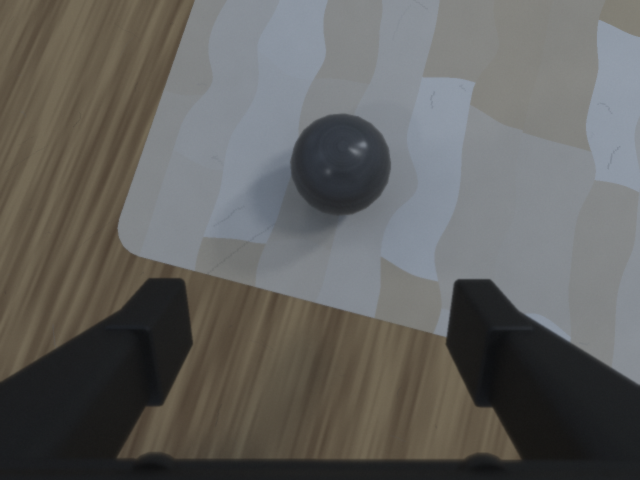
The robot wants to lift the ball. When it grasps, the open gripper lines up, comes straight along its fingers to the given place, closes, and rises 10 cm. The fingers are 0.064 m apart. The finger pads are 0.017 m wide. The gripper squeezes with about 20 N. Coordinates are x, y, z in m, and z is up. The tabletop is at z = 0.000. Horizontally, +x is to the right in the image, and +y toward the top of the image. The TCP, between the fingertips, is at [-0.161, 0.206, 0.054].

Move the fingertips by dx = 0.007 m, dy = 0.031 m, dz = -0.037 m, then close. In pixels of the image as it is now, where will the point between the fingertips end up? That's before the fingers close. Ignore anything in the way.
[338, 222]

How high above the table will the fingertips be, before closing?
0.017 m

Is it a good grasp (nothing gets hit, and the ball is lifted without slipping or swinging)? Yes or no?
No

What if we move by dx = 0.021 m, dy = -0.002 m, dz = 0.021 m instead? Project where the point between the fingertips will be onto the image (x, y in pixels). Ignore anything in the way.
[426, 326]

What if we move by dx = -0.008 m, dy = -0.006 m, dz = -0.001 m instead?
[285, 339]

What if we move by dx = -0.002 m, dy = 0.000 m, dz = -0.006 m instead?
[311, 312]

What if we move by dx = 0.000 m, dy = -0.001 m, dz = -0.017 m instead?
[319, 313]

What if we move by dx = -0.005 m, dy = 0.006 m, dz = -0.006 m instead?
[301, 290]

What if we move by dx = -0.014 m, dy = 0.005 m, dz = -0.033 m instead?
[275, 296]

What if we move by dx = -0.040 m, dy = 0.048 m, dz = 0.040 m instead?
[80, 26]
